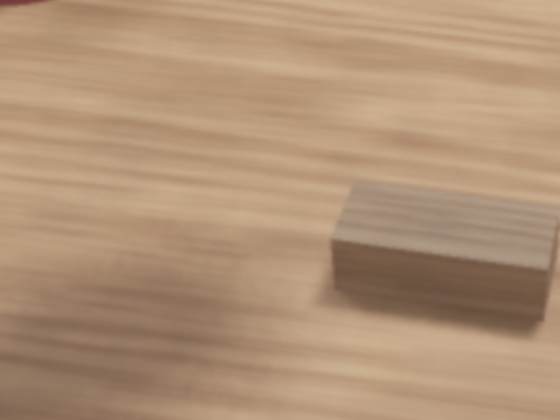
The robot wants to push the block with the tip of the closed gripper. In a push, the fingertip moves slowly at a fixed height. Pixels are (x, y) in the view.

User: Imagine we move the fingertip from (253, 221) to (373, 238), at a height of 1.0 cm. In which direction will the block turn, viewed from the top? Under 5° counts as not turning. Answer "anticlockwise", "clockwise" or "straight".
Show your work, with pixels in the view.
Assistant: In the view, it goes mostly right.
The center of mass is at (447, 248).
The push's line passes through the center of mass.
Pushing right, through the center of mass, slides it with almost no turn.
Answer: straight
